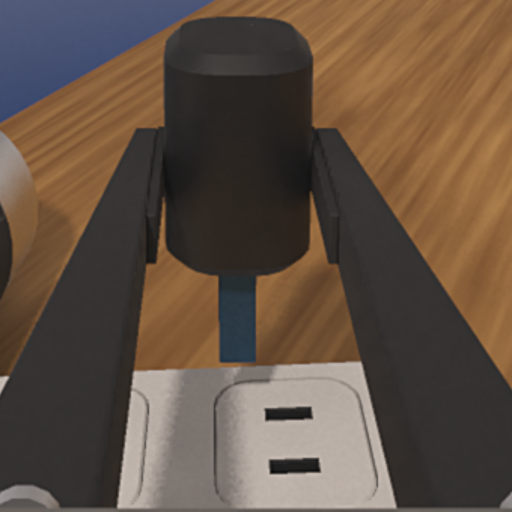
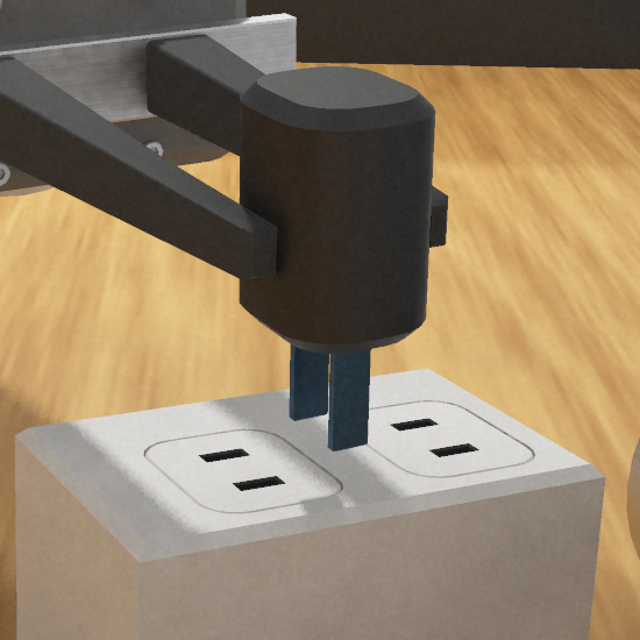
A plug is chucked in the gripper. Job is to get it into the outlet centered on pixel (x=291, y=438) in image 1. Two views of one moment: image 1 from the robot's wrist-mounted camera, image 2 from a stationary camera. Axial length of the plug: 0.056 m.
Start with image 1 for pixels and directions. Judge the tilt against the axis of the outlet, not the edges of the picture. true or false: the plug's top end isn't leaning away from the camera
false
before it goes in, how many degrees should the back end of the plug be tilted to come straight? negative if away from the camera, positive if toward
+2°
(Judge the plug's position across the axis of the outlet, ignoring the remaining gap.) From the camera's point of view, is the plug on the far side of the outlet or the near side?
The far side
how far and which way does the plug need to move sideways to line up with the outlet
8.8 mm right
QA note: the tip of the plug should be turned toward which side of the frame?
Right
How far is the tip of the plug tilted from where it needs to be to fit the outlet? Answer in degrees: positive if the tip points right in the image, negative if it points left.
-3°
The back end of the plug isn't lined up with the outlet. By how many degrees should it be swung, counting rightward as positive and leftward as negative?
-3°
